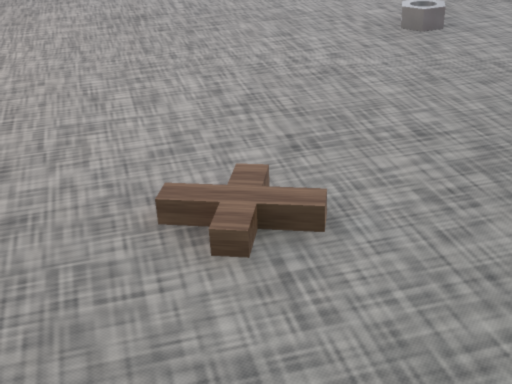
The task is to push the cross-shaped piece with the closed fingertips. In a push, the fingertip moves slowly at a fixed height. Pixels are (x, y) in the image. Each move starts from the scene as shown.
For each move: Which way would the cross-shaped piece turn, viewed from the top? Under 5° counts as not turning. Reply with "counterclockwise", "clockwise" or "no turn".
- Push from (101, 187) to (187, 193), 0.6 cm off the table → no turn
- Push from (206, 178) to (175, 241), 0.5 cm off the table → counterclockwise
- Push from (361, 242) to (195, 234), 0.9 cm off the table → clockwise
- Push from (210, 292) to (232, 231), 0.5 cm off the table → no turn
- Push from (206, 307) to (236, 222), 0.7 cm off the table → no turn
